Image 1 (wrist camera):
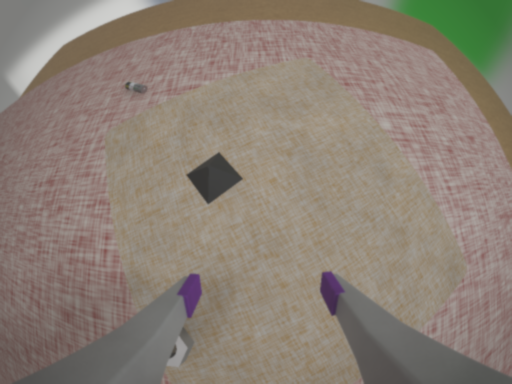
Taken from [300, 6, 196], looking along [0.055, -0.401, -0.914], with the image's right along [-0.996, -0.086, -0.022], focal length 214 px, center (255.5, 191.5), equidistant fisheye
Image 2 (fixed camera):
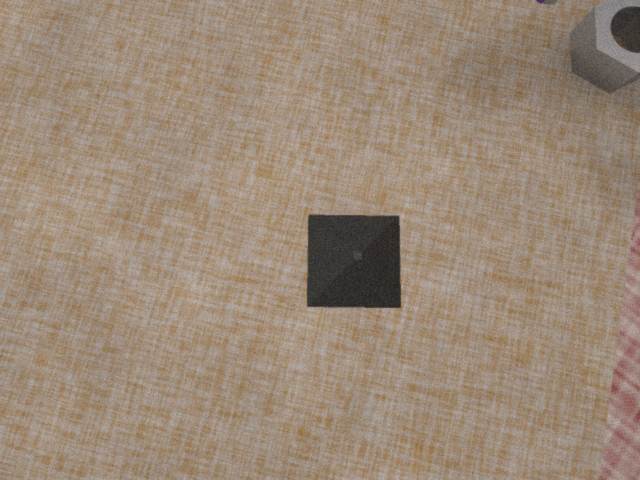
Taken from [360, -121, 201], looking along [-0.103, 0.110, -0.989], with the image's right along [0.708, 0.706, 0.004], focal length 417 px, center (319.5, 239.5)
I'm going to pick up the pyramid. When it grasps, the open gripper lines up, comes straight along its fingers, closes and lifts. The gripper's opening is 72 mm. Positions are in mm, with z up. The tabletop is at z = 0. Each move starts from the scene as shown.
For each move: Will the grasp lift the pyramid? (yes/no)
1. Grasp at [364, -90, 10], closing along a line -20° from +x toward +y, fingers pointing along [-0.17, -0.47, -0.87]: no
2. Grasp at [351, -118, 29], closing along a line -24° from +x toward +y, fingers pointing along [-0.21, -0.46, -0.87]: no
